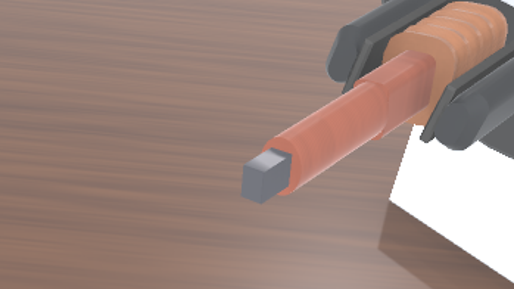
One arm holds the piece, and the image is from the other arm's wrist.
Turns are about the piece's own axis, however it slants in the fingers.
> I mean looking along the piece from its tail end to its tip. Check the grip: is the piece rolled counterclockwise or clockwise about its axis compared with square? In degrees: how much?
clockwise, 15.6°
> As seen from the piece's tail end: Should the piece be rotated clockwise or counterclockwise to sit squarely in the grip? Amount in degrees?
counterclockwise, 15.6°
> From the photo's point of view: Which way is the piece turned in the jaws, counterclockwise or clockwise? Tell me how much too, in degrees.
counterclockwise, 15.6°
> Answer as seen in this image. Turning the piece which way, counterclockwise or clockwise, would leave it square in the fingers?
clockwise
